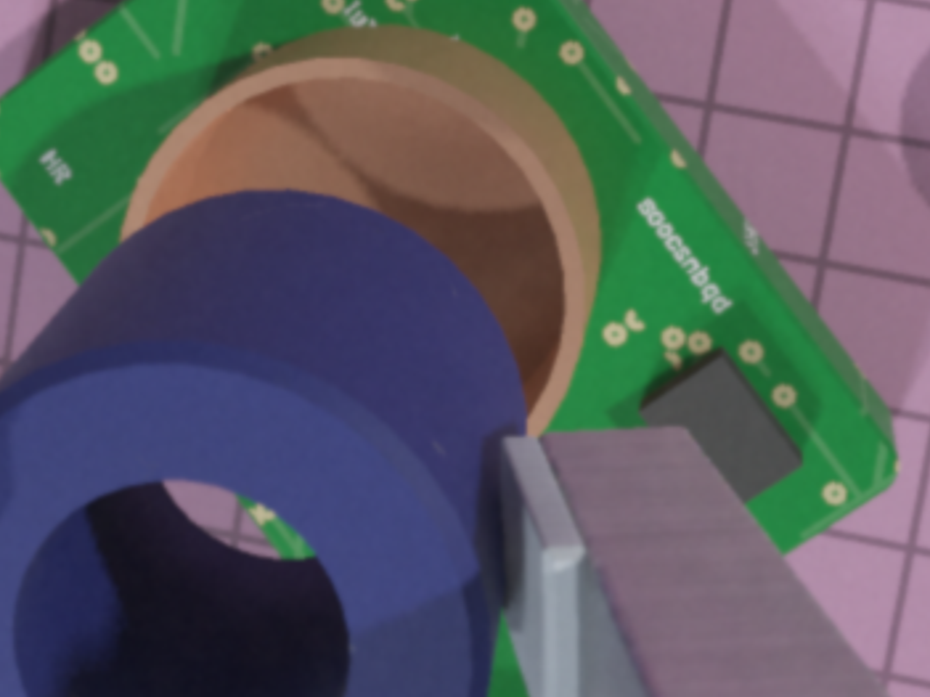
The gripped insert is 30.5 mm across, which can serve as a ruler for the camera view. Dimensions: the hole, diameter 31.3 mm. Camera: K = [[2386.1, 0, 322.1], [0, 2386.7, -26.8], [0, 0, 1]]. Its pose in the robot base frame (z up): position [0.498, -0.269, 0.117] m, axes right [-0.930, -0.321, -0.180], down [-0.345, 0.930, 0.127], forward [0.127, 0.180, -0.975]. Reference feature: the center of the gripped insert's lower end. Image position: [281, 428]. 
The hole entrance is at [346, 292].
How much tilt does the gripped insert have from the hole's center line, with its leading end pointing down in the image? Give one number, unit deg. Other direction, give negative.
-1

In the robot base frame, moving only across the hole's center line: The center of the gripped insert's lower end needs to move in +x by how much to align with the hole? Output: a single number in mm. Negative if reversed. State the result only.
0.8

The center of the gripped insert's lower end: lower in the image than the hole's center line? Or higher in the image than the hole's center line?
Lower

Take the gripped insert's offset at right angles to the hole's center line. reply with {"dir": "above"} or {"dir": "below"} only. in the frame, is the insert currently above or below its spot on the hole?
{"dir": "below"}

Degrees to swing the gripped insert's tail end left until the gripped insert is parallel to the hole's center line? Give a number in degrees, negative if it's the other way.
2

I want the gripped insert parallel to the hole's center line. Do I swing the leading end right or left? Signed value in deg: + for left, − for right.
-2

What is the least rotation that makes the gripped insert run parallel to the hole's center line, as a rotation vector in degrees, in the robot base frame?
[1, 3, 0]

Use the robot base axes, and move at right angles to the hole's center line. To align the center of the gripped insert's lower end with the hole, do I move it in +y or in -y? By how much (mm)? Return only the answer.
-y, 2.2 mm
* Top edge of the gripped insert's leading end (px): [279, 188]
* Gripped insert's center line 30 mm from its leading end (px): [185, 633]
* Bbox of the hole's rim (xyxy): [135, 77, 565, 502]
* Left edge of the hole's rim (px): [135, 282]
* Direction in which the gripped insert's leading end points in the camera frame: [0.14, -0.15, 0.98]
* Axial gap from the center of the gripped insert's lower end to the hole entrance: 24.0 mm
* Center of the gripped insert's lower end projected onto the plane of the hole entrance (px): [347, 323]
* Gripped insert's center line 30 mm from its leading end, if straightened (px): [162, 617]
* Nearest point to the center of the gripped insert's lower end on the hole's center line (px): [280, 392]
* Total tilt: 3 degrees
